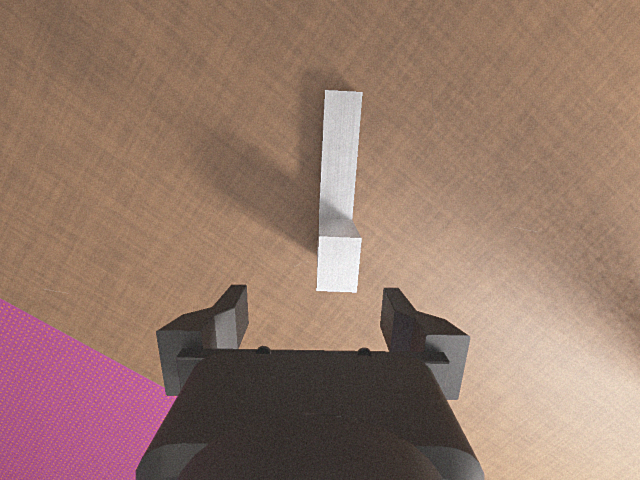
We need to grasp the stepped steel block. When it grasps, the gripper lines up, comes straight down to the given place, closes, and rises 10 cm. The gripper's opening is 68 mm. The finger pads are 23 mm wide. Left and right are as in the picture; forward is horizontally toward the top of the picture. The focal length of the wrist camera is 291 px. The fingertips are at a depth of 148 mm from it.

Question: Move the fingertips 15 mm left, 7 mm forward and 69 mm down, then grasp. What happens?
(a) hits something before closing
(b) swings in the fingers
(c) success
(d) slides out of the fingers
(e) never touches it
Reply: a
